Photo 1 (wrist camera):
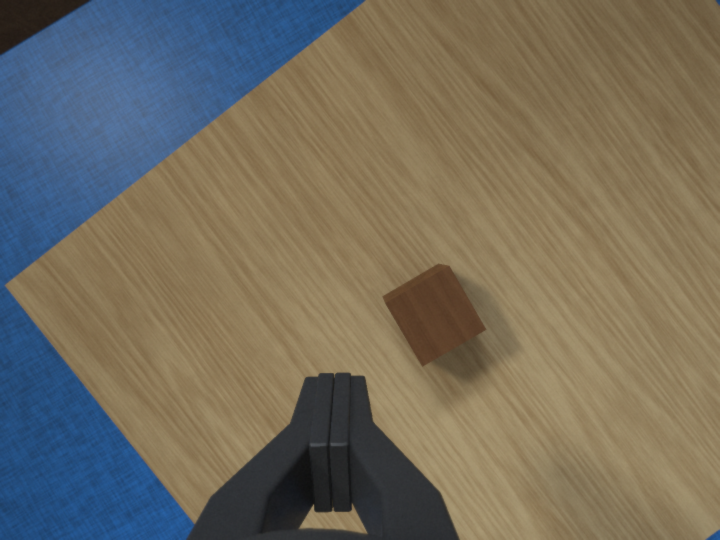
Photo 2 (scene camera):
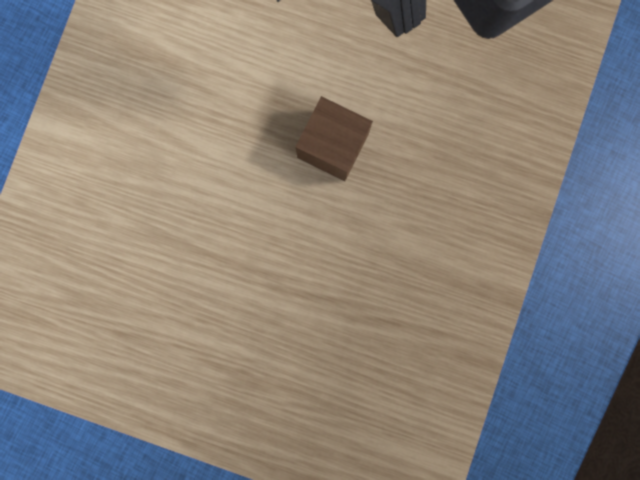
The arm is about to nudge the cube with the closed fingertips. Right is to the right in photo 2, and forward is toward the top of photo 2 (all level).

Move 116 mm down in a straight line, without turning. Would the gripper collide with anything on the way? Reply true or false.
false
